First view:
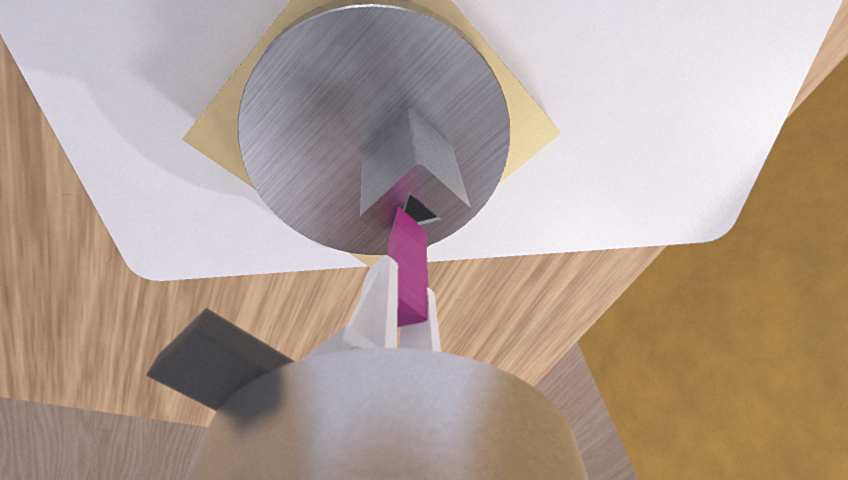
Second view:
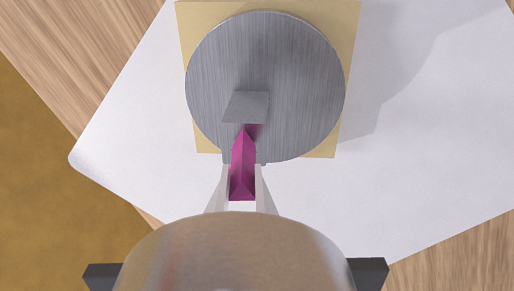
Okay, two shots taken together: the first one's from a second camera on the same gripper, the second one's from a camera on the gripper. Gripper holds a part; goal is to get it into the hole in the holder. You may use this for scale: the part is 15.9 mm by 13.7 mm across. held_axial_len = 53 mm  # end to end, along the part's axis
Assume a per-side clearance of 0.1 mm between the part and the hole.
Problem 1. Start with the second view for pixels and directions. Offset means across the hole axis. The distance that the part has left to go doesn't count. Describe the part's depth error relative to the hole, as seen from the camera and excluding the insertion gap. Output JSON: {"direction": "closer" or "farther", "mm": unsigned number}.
{"direction": "closer", "mm": 6.1}

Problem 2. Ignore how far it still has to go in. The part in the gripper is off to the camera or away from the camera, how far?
To the camera, 6.1 mm.

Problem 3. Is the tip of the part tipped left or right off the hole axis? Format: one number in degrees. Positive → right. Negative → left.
-6

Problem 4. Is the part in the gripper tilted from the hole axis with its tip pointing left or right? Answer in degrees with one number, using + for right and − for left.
-6

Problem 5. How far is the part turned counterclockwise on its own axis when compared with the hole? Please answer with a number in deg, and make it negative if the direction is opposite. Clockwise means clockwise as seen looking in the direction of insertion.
0

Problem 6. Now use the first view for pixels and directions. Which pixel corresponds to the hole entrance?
(415, 214)

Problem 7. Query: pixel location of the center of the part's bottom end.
(404, 225)

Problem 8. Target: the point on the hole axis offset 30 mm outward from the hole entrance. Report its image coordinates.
(422, 261)

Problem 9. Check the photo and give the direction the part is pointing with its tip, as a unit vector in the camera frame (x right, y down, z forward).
[-0.02, -0.55, 0.84]

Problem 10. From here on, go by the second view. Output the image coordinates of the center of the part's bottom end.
(243, 139)

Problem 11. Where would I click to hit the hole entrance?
(243, 145)

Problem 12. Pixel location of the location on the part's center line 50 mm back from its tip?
(241, 190)

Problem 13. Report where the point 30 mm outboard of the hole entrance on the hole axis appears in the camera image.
(237, 172)

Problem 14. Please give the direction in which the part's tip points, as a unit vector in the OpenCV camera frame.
[-0.02, -0.55, 0.84]

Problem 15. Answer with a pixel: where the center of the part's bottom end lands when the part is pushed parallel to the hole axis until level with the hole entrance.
(244, 138)

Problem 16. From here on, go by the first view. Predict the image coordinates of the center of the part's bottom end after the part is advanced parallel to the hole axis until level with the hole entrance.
(404, 222)

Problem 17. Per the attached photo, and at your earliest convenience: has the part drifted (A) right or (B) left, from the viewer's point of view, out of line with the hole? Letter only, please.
B

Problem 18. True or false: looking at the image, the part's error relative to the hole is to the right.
False
